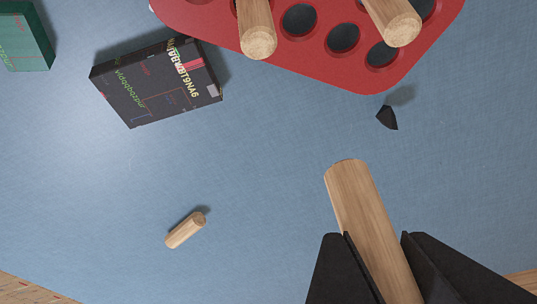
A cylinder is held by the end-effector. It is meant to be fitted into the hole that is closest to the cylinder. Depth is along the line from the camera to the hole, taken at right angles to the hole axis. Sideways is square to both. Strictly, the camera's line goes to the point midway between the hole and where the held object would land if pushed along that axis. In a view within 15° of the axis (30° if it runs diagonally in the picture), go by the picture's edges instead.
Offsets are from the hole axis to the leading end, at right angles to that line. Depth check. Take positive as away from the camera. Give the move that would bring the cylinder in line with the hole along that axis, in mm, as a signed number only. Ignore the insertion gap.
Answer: -5.4

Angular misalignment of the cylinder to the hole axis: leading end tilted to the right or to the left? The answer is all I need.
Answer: Left

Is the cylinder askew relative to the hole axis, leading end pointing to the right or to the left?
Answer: Left

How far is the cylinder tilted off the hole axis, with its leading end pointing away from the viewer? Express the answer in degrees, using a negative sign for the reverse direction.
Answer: -4

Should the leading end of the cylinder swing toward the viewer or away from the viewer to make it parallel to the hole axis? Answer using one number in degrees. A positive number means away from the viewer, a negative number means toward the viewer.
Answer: +4

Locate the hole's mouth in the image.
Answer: (300, 22)

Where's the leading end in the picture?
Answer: (344, 169)

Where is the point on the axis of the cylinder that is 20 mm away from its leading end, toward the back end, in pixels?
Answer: (362, 220)

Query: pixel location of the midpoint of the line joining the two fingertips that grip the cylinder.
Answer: (371, 248)

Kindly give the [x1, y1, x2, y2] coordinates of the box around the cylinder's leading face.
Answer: [327, 158, 361, 179]

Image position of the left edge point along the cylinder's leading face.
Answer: (327, 175)

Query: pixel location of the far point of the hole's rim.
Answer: (305, 37)

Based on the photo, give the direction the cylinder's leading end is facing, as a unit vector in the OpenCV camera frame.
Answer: [-0.13, -0.80, 0.59]

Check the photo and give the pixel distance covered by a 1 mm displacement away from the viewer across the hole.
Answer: 1.9

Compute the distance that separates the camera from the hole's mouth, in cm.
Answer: 19.3 cm

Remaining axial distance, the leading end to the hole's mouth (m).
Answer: 0.0892 m

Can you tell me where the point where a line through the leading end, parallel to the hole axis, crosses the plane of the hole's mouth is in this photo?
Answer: (301, 33)

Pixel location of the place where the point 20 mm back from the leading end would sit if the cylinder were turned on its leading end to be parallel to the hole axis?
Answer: (359, 219)
